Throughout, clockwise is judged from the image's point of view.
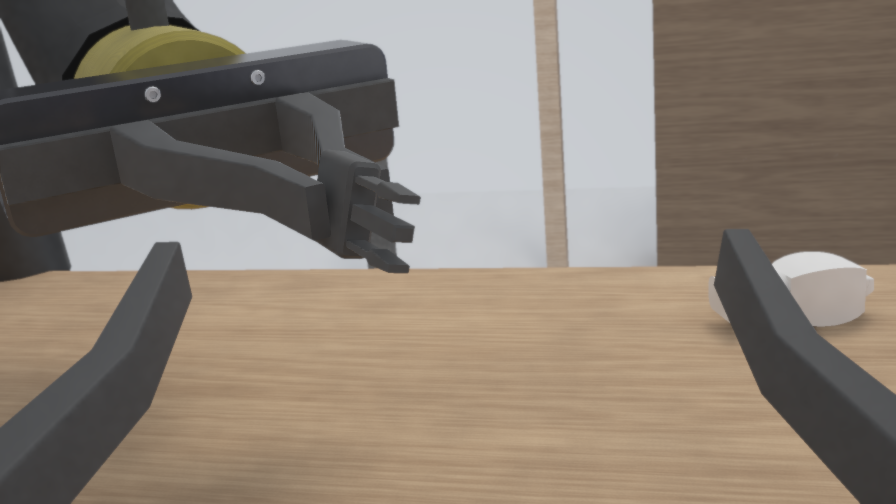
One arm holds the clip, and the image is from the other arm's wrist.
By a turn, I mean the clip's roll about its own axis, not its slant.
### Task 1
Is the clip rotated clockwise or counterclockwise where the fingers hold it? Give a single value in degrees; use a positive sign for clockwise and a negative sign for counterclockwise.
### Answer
16
